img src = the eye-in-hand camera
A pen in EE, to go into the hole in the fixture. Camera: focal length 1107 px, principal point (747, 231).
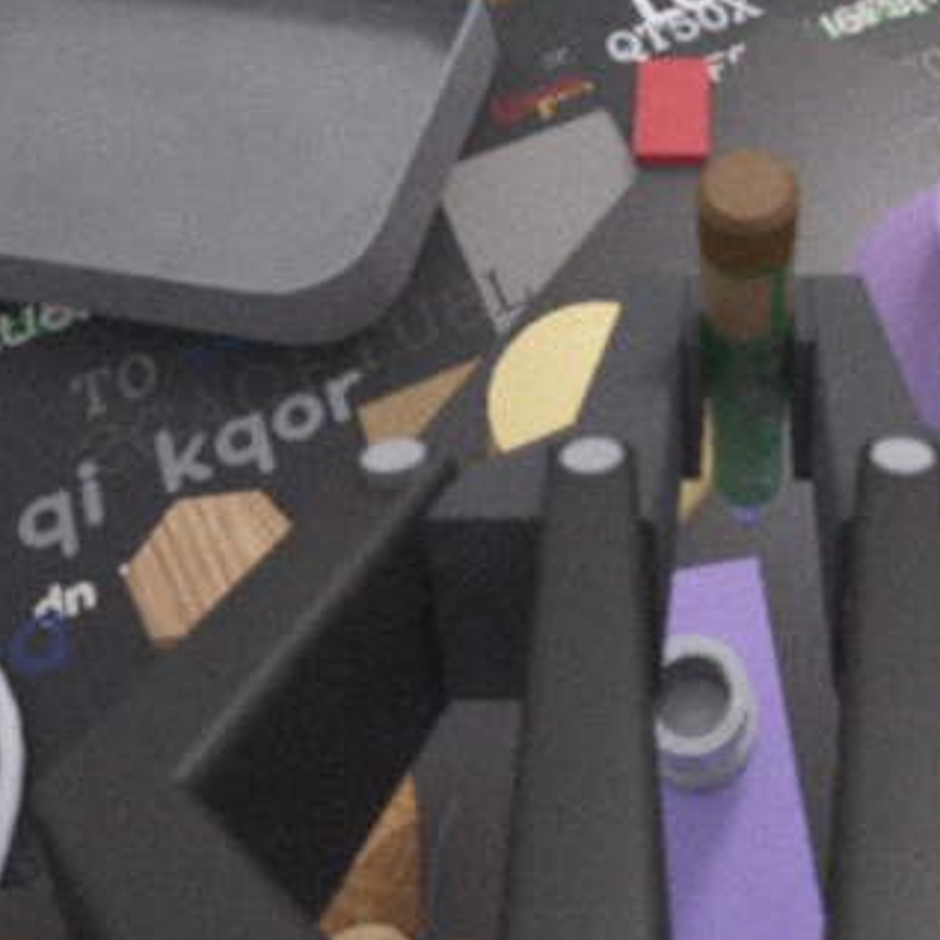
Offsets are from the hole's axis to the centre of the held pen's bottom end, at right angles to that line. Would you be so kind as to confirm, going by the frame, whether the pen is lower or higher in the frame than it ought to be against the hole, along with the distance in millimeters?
Higher, 5.9 mm
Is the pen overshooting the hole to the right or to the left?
right
